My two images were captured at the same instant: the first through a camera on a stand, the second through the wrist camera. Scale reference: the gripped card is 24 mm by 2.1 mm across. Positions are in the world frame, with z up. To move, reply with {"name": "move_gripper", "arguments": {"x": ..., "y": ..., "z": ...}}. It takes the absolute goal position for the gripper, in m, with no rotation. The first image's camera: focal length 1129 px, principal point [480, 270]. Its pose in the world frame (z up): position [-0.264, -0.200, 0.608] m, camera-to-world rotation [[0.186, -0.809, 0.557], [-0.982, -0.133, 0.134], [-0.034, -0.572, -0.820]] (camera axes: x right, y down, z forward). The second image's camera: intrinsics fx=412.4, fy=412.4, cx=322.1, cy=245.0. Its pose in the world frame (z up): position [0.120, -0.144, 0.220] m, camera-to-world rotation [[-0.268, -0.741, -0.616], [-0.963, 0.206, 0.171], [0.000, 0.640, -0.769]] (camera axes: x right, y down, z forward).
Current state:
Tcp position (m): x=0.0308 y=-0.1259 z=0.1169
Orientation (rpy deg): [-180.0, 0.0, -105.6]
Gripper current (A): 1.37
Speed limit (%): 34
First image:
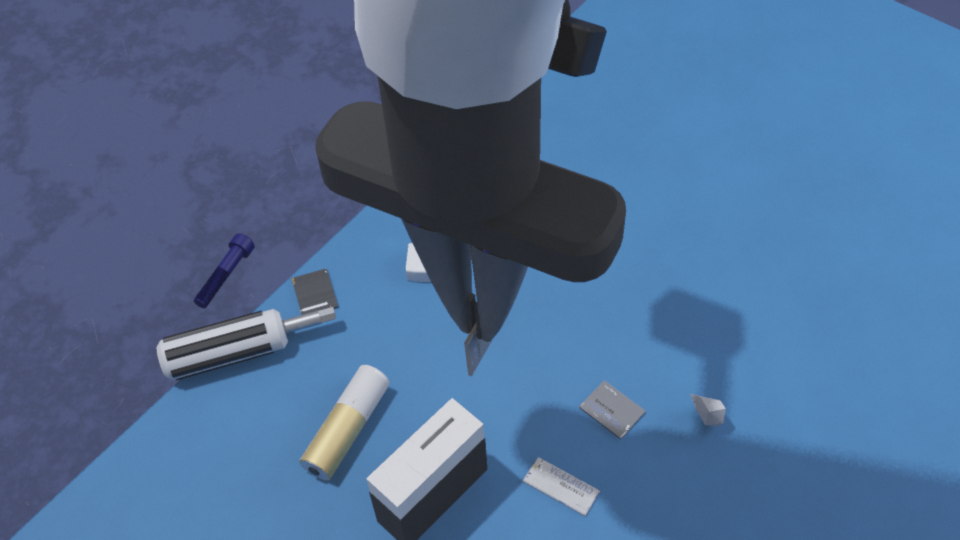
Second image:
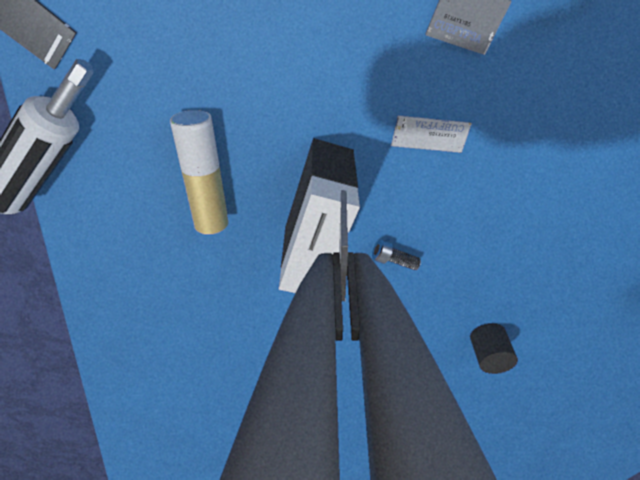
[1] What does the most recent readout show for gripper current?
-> 1.37 A
